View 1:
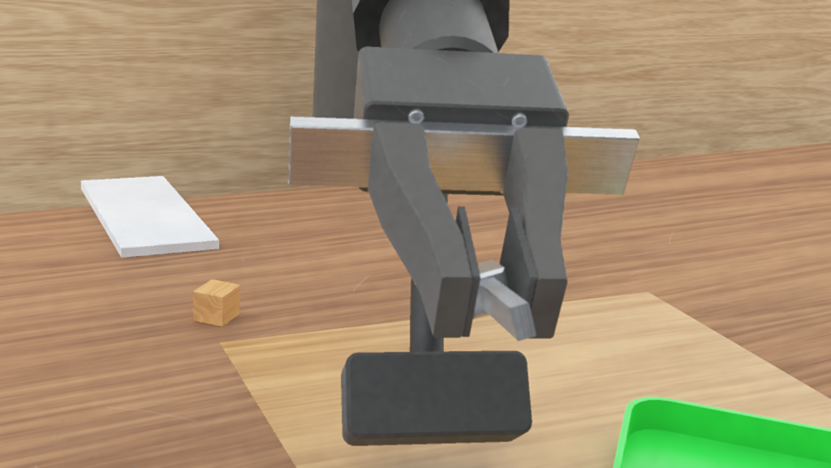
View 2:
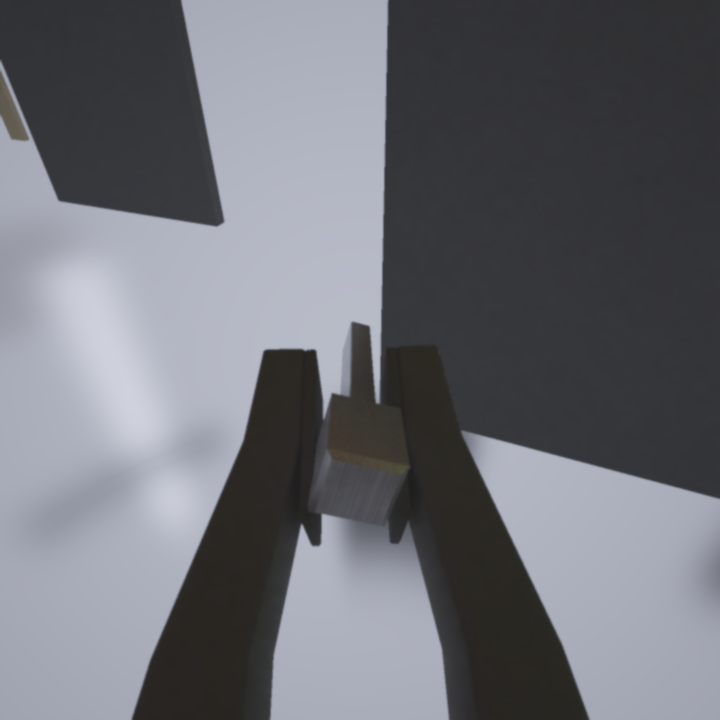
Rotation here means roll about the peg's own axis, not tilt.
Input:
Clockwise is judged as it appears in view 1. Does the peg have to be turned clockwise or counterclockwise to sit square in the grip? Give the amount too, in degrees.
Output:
Clockwise, 16°

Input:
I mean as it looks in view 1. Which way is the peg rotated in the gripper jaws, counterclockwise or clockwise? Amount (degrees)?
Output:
Counterclockwise, 16°

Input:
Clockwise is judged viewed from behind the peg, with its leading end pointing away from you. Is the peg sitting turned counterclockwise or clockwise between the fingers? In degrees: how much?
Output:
Clockwise, 16°

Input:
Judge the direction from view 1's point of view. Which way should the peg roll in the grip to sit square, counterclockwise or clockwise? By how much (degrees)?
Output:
Clockwise, 16°
